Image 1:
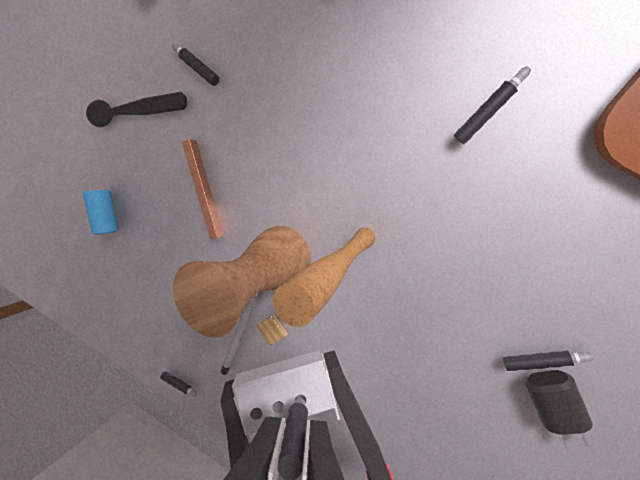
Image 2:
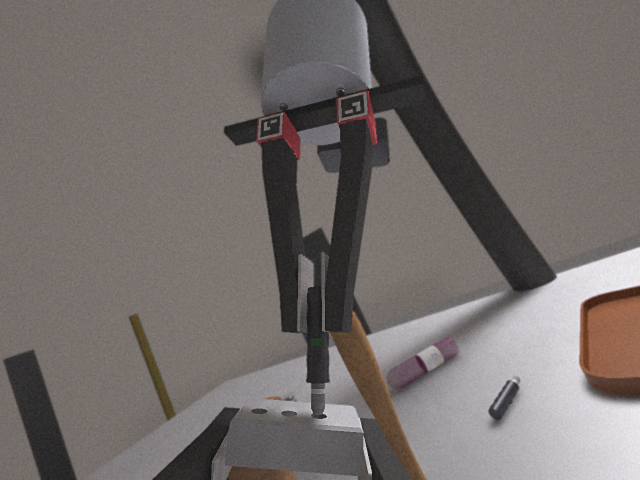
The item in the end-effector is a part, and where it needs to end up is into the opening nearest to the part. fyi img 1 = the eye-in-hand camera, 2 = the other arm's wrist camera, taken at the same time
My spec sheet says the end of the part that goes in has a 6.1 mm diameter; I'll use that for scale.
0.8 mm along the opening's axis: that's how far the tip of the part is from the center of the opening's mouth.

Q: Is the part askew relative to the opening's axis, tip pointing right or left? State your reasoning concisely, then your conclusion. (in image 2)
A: Tip at (318, 413)
50 mm back along its center line: (317, 295)
If it were straight, that would be at (325, 294)
The difference has a component of 8.3 px left
At about 2.13 px/mm, that's 8.3 / 2.13 = 3.9 mm
Its back end leans asin(3.9 / 50) = 4° that way, so its tip points right
So: right

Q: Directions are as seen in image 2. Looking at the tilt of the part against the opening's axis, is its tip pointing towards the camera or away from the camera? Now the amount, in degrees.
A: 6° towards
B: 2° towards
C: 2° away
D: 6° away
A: A

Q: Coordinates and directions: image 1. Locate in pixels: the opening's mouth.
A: (300, 400)

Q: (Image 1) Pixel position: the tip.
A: (299, 401)

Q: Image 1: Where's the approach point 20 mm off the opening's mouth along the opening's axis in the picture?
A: (301, 423)

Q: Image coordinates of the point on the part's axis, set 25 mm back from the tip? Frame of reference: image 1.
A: (296, 426)

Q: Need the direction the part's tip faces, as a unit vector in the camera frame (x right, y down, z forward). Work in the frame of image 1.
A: [0.00, 0.06, 1.00]

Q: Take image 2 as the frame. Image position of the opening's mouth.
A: (318, 415)

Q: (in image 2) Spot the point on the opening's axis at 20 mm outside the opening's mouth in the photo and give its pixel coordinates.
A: (322, 365)

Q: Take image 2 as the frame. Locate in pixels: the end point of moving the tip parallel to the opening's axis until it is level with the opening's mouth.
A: (317, 415)

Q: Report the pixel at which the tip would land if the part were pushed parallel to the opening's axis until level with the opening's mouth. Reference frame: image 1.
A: (299, 400)

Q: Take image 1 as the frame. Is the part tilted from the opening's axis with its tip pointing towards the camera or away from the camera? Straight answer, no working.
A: away

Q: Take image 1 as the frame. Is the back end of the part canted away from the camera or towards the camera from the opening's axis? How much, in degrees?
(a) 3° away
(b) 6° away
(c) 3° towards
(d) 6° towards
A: d
